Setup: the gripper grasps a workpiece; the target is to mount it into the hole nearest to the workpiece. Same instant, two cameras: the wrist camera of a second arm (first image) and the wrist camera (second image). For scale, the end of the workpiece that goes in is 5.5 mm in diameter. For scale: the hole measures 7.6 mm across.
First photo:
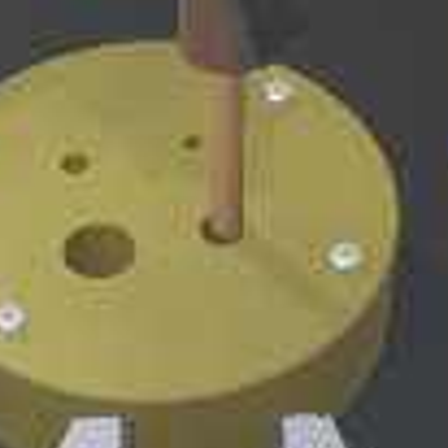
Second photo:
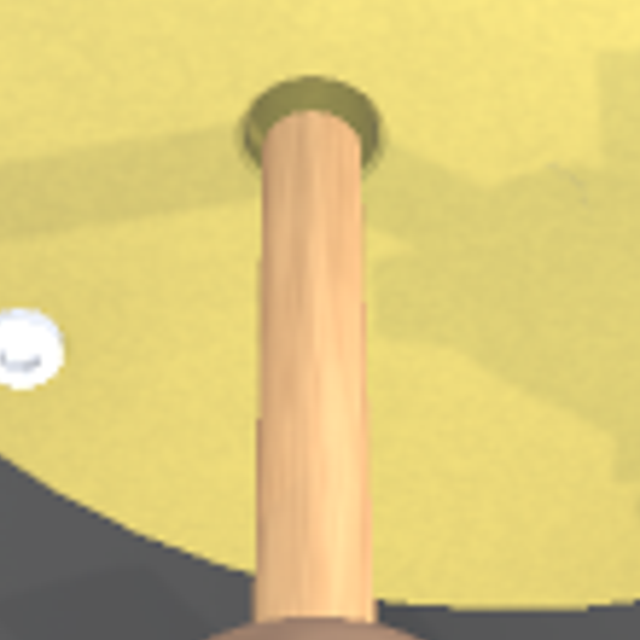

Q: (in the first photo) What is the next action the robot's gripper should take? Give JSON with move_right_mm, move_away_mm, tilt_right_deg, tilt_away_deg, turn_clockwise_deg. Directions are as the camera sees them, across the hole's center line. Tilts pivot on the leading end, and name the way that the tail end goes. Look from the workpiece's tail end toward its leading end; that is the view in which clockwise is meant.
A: {"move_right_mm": -0.7, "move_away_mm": -0.4, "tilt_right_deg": 0, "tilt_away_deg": 0, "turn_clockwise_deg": 0}
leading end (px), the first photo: (226, 225)
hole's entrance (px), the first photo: (222, 228)
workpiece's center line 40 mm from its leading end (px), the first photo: (228, 53)
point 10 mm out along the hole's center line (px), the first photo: (223, 188)
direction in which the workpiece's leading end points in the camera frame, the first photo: [0.02, 0.67, 0.75]
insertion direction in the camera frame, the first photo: [0.02, 0.67, 0.75]
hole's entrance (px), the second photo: (311, 137)
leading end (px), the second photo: (311, 151)
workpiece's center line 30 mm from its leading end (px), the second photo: (313, 539)
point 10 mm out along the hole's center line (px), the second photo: (311, 252)
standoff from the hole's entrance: 0.2 mm
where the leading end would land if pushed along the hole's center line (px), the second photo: (311, 149)
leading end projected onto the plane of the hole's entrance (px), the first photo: (226, 226)
